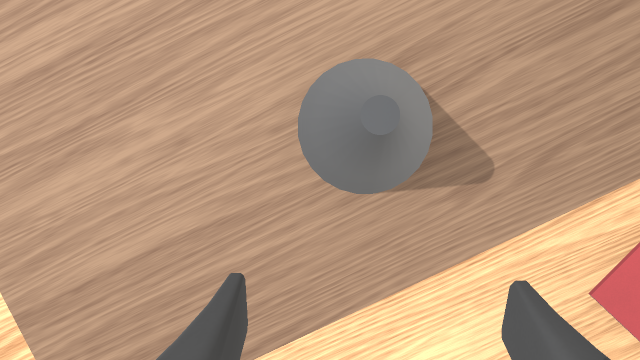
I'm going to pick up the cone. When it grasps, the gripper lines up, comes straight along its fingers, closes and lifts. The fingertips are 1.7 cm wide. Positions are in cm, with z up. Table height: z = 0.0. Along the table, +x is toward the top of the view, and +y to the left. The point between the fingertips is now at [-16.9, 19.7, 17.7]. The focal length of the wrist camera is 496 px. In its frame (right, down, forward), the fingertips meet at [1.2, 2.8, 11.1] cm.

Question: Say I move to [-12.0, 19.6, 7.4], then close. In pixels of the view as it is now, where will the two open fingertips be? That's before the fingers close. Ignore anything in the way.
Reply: [290, 114] and [427, 117]

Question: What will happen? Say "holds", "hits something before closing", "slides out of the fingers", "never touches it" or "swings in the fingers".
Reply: holds

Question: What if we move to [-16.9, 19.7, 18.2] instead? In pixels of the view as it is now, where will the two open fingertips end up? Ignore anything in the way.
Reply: [242, 308] and [514, 316]
